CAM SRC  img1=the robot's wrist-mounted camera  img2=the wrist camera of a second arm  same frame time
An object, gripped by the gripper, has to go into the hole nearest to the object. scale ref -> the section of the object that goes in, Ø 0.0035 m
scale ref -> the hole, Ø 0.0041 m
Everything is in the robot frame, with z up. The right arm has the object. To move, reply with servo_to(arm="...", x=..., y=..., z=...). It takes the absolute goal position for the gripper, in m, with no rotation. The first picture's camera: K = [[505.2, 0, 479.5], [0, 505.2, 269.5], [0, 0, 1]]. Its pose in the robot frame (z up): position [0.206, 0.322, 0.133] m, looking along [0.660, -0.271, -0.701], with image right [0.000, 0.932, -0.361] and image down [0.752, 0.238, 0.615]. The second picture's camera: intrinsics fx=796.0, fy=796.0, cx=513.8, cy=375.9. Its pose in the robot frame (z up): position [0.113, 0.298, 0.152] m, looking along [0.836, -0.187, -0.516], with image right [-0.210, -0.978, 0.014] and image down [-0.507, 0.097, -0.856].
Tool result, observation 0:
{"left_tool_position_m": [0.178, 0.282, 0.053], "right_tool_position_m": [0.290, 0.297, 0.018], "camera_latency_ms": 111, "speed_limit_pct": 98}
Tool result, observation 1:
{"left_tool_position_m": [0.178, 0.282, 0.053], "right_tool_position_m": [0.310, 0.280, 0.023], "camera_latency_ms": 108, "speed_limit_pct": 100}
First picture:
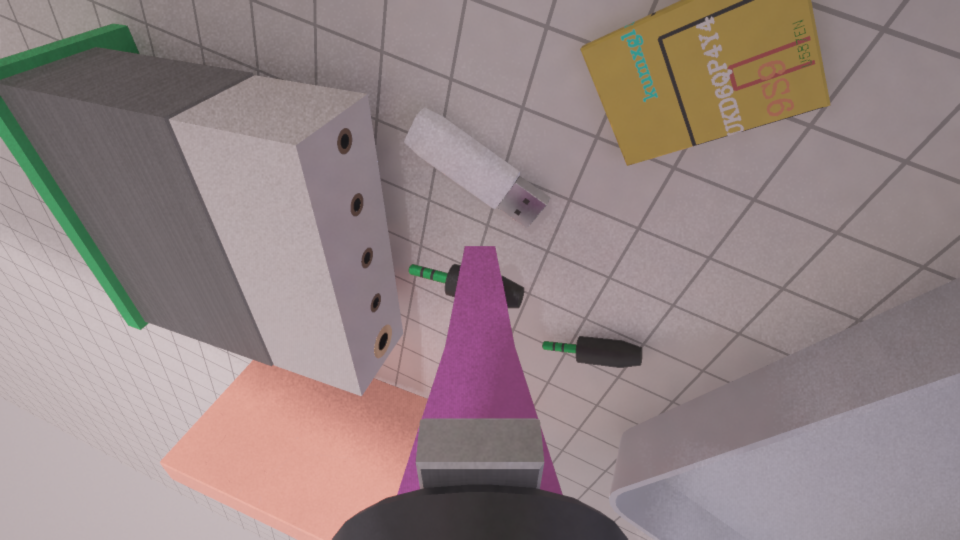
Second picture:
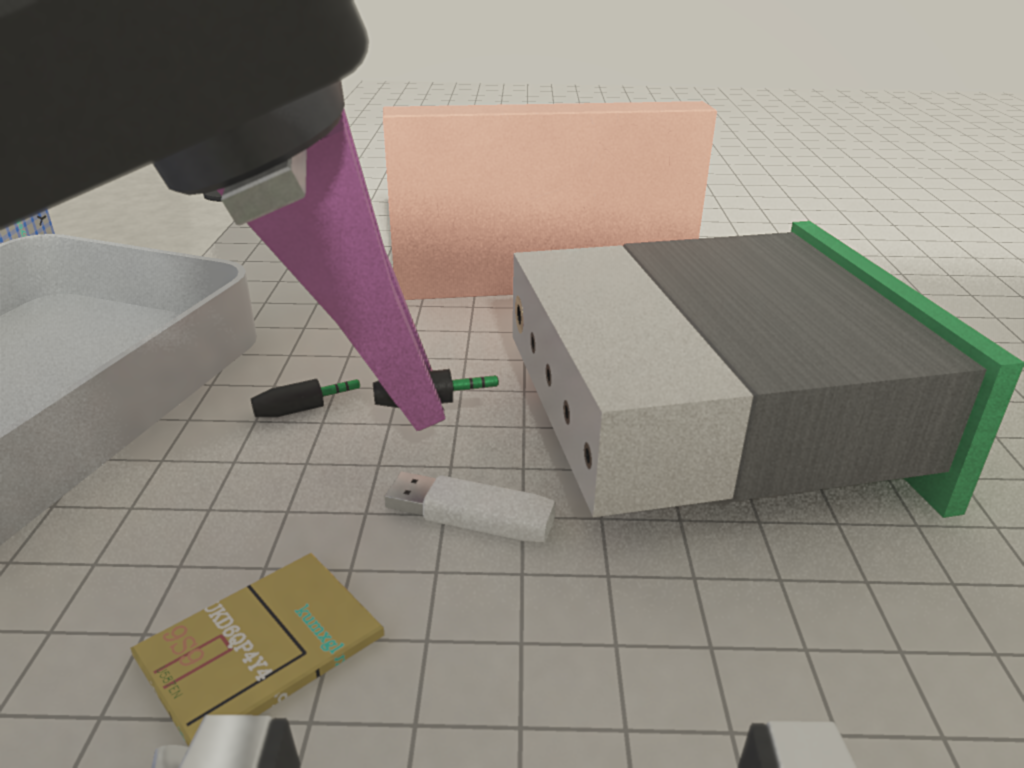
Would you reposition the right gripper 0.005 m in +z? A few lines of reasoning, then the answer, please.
Now at [0.310, 0.280, 0.023]
Move by [0.000, 0.000, 0.005]
x: 0.310 + 0.000 = 0.310
y: 0.280 + 0.000 = 0.280
z: 0.023 + 0.005 = 0.028
So: servo_to(arm="right", x=0.310, y=0.280, z=0.028)
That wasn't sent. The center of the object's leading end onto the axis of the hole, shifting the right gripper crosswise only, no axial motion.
servo_to(arm="right", x=0.310, y=0.280, z=0.023)
